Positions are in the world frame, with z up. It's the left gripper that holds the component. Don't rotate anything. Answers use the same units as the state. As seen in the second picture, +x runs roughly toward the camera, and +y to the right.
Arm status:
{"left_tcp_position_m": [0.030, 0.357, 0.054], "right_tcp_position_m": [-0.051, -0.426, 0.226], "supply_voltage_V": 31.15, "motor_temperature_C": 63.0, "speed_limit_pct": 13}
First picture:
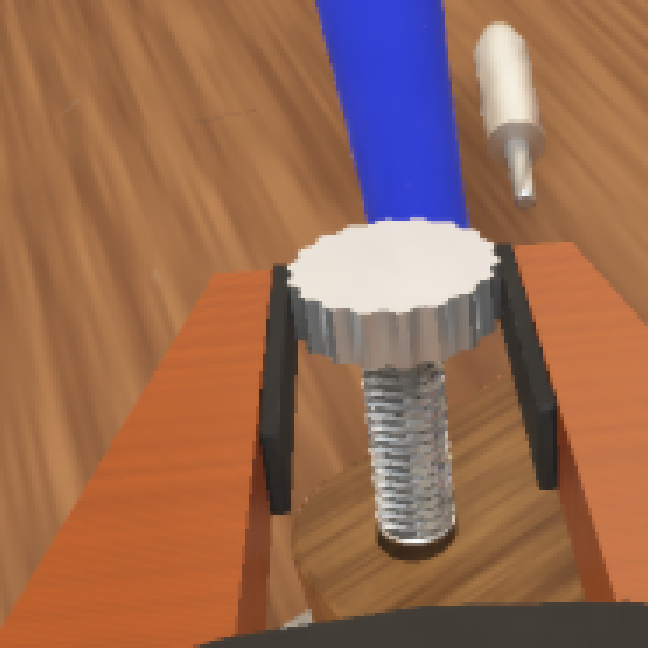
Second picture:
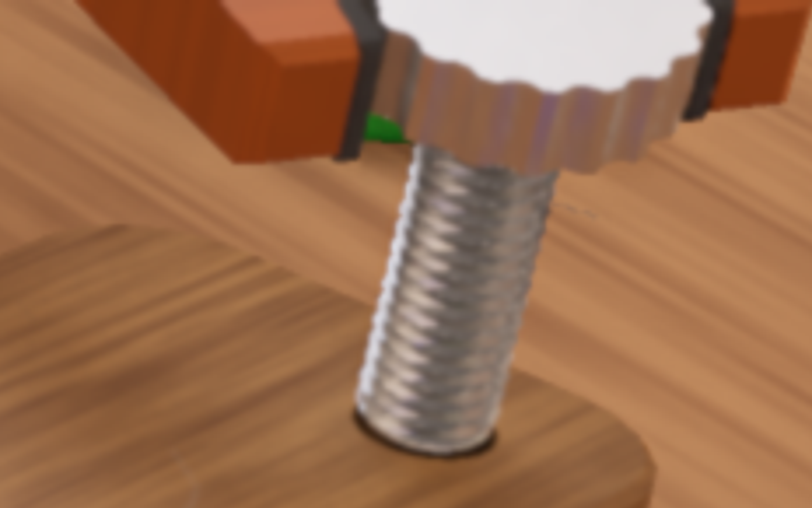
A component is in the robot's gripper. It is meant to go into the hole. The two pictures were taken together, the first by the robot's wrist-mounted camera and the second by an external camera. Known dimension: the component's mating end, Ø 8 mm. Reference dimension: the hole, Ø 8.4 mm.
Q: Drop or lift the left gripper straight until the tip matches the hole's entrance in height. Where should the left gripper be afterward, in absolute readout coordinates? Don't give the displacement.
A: [0.030, 0.357, 0.053]
